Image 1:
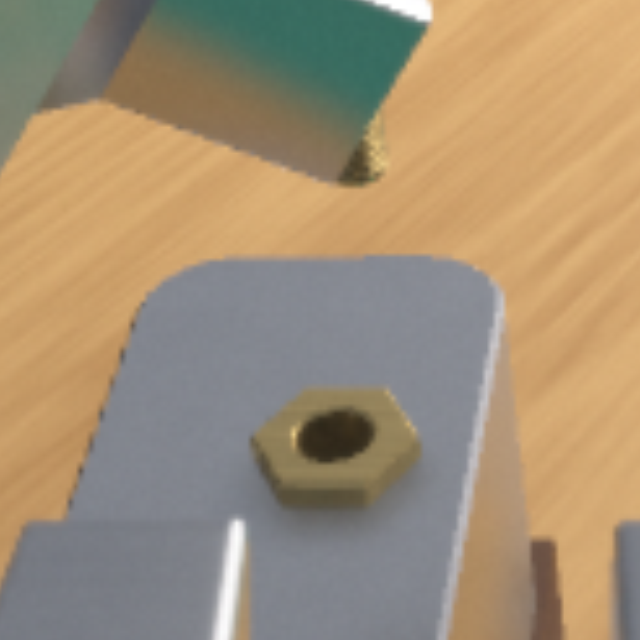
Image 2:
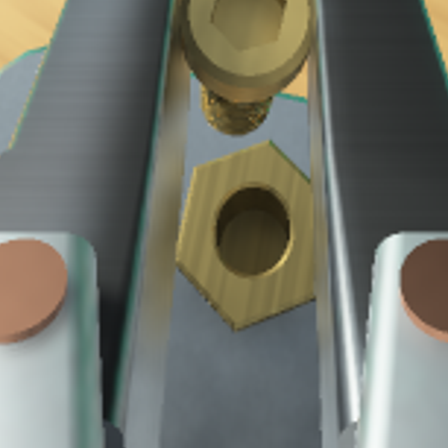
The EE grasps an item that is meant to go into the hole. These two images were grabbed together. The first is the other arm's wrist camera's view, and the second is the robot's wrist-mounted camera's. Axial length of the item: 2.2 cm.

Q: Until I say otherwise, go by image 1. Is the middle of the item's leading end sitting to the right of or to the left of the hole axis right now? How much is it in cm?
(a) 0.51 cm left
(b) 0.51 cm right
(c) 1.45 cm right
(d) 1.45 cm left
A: b
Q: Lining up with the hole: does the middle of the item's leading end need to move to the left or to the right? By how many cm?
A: left, 0.51 cm
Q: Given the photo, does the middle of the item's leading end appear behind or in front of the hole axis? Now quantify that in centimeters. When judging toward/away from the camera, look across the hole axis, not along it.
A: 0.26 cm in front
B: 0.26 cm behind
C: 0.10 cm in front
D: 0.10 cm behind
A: D
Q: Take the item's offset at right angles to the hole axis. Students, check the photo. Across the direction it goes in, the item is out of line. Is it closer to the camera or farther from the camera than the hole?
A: Farther
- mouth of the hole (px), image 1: (333, 433)
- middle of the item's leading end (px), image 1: (356, 168)
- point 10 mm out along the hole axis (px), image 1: (321, 344)
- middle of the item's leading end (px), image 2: (236, 97)
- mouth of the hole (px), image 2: (252, 229)
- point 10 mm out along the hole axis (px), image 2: (251, 209)
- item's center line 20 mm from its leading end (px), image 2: (247, 18)
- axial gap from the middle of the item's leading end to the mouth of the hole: 2.74 cm
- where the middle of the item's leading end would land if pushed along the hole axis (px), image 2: (242, 169)
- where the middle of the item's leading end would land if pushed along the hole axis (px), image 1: (387, 418)
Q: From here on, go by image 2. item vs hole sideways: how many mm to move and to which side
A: 1.1 mm, right
